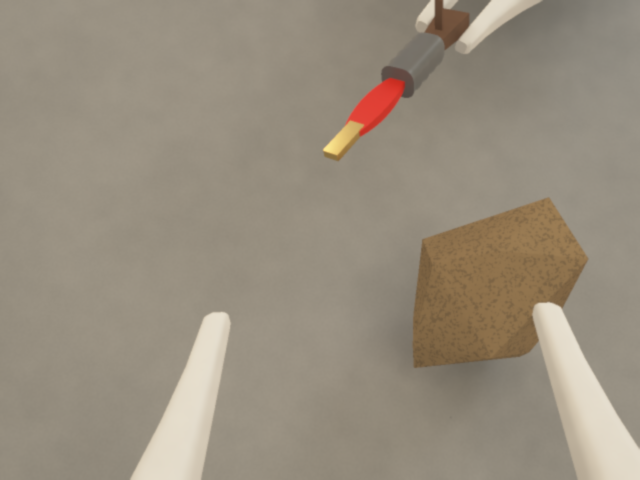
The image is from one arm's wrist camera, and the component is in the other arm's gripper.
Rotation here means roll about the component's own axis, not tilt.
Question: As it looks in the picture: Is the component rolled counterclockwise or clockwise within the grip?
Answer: Counterclockwise
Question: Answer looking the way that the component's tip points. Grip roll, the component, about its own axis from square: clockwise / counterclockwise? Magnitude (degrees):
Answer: Clockwise, 17 deg
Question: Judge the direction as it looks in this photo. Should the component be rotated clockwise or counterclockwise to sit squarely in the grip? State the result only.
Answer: Clockwise
